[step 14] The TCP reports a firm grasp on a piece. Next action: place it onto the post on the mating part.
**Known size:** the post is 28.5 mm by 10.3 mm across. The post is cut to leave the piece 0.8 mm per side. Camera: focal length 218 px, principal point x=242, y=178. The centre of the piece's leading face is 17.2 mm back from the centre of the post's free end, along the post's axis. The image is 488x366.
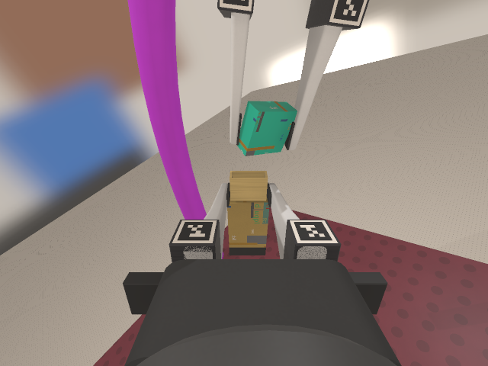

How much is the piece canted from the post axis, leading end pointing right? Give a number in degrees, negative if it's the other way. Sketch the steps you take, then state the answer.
Leading end at x=259, y=148
30 mm back along its center line: x=271, y=112
If it were straight, that would be at x=260, y=108
The difference has a component of 10.9 px right
At about 1.49 px/mm, that's 10.9 / 1.49 = 7.3 mm
Its rear end leans asin(7.3 / 30) = 14° that way, so its leading end points left
So: -14
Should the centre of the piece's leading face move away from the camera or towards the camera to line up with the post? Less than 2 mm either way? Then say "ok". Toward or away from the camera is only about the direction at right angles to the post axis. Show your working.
Leading end at x=259, y=148, post at x=248, y=174
Gap along the axis ≈ 17.2 mm
Pushed straight on, it lands at x=258, y=168
Its miss has a component of 6.3 px away from the camera
Scale that way ≈ 0.66 px/mm
Offset = 6.3 / 0.66 = 9.5 mm
So: towards
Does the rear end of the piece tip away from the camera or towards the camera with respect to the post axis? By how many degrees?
towards, 8 deg
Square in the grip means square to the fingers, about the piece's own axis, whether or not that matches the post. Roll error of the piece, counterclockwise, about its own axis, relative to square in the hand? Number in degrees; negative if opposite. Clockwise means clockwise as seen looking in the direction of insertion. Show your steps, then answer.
Across its leading end, its midline runs from x=240, y=150 to x=275, y=146
Square in the fingers, that would run from x=238, y=144 to x=279, y=153
So it's rolled about 29° counterclockwise
So: 29
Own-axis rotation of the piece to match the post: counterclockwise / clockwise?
clockwise
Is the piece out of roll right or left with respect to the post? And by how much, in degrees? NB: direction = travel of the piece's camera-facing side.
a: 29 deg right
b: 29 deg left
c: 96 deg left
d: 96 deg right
a
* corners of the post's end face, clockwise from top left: x=230, y=170, x=266, y=170, x=267, y=178, x=229, y=178
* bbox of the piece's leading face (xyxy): [236, 141, 280, 156]
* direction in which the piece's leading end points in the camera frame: [-0.24, 0.73, 0.64]
